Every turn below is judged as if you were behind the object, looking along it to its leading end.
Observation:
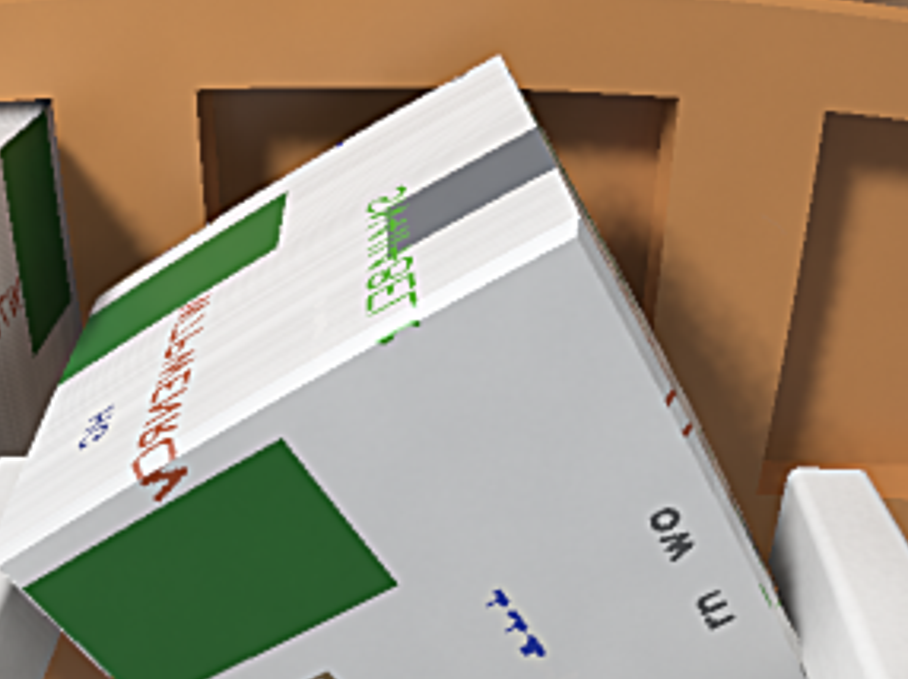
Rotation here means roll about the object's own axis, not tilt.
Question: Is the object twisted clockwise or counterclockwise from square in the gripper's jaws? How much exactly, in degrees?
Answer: 31° counterclockwise

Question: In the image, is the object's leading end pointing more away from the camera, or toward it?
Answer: Away
